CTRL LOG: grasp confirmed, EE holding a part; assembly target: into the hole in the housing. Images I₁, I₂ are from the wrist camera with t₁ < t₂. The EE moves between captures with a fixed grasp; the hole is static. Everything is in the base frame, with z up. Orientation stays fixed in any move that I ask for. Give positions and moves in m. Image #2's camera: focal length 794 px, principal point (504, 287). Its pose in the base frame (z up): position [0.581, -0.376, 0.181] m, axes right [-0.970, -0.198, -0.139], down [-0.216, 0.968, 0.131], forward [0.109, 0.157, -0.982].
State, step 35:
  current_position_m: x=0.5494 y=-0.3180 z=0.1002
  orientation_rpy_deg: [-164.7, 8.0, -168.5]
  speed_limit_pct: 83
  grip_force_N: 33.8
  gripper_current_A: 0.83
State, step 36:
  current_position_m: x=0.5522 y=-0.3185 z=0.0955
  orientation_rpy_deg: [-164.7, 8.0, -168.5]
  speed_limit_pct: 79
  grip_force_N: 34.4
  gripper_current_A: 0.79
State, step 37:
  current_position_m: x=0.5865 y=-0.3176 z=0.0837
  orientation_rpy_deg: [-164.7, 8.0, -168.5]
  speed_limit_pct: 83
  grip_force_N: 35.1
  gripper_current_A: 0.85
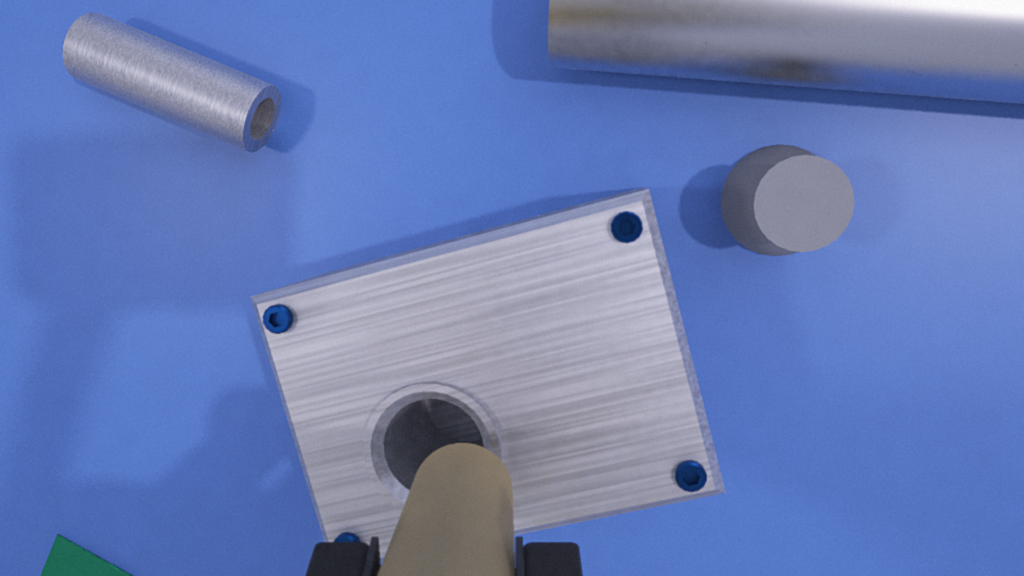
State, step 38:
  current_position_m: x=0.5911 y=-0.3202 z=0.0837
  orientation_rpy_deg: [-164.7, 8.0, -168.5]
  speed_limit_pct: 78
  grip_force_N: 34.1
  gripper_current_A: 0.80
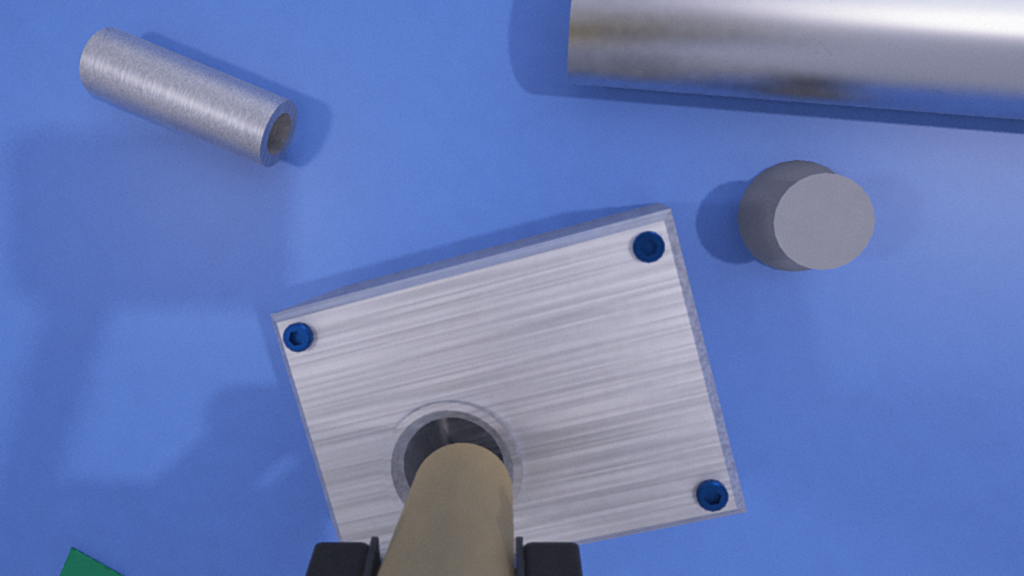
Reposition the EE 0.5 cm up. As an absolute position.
x=0.5911 y=-0.3202 z=0.0887

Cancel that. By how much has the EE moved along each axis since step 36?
x=0.0389 y=-0.0017 z=-0.0118
